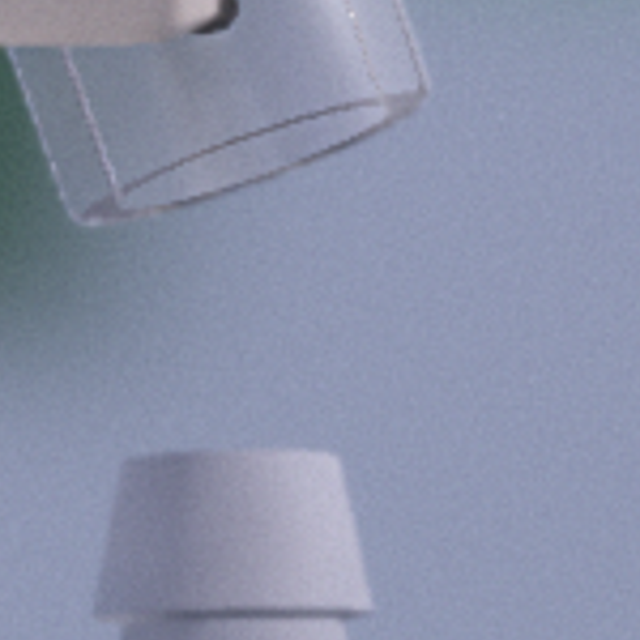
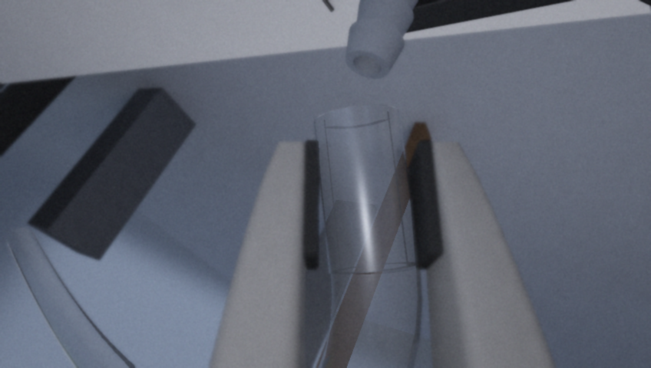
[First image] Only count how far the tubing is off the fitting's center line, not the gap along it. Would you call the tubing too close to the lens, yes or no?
Yes
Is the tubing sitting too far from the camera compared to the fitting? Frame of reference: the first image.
No
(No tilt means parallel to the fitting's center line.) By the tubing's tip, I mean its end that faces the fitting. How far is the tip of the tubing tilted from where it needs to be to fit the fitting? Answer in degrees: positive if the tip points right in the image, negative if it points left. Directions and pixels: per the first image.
+18°
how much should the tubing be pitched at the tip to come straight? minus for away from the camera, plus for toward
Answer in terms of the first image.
+19°
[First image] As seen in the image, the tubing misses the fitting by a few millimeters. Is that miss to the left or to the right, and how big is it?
To the right, 1 mm
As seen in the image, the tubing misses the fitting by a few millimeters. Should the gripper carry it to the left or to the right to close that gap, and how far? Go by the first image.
To the left, 1 mm
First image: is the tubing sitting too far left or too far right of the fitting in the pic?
too far right
